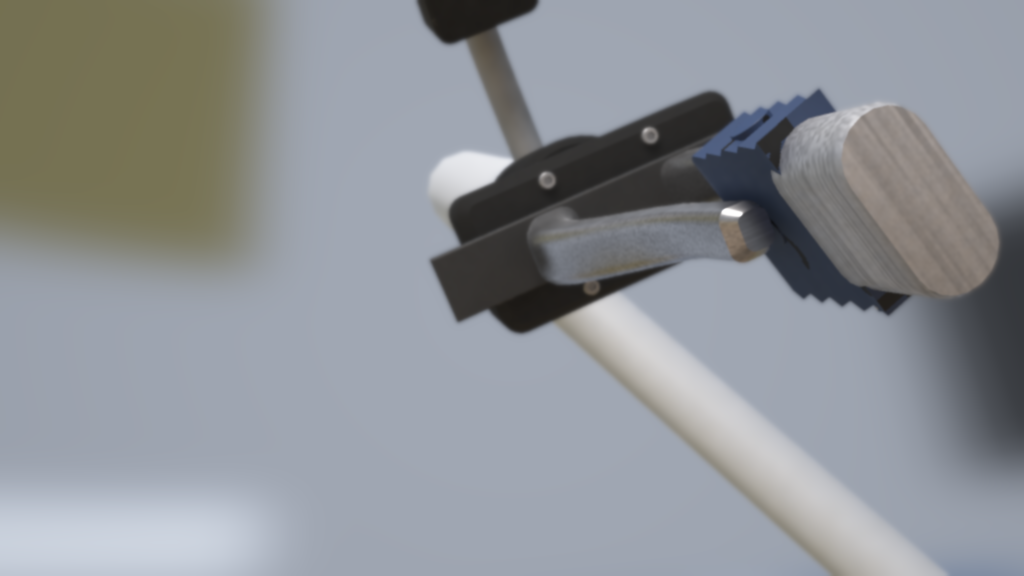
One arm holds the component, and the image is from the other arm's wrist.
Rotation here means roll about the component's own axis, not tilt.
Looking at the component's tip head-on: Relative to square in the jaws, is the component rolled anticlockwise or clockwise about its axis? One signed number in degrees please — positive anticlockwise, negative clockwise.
17

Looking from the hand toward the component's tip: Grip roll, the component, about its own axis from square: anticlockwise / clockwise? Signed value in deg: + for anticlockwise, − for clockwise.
-17

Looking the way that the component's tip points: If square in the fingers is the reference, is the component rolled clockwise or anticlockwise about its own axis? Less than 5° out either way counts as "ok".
clockwise

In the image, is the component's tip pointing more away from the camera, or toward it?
toward

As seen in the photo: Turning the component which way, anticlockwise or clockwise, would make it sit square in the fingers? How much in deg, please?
17° clockwise
